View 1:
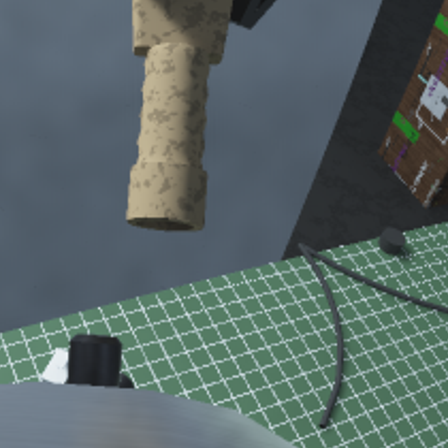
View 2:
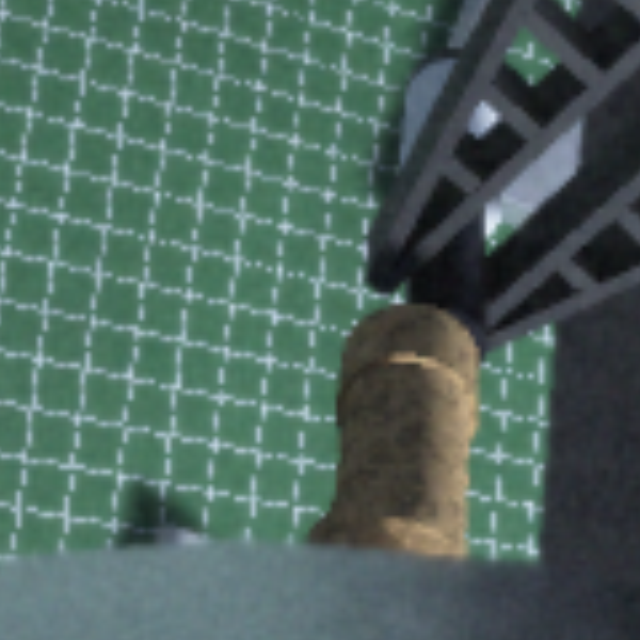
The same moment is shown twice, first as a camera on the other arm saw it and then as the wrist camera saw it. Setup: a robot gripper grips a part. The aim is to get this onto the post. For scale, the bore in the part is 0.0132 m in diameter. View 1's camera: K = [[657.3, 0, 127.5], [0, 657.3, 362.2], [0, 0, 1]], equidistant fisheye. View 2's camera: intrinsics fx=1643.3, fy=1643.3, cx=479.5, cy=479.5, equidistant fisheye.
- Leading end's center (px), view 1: (165, 225)
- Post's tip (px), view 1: (96, 335)
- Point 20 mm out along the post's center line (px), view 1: (103, 251)
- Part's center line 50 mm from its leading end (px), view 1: (180, 26)
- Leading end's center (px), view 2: (410, 360)
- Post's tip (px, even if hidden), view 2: (444, 352)
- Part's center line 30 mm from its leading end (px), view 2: (400, 501)
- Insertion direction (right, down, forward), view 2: [0.00, -0.60, 0.80]
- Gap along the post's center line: 26 mm
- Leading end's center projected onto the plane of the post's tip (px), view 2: (416, 261)
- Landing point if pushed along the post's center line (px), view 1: (156, 340)
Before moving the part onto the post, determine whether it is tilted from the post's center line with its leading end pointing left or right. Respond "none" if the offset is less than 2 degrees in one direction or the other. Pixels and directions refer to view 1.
none
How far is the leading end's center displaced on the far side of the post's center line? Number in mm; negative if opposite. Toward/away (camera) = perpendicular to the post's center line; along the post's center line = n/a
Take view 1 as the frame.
-8
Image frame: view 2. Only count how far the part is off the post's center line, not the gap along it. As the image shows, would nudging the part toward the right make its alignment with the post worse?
No
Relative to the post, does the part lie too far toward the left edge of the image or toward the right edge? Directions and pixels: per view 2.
It lies too far toward the left edge.
